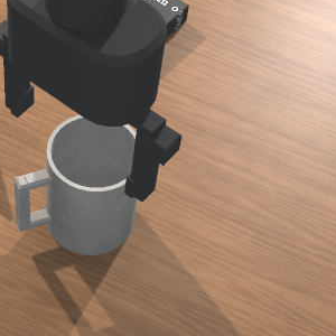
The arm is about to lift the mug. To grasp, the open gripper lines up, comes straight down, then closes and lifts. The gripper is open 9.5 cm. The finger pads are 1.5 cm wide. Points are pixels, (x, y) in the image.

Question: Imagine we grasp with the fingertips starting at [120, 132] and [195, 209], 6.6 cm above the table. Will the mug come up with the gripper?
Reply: No
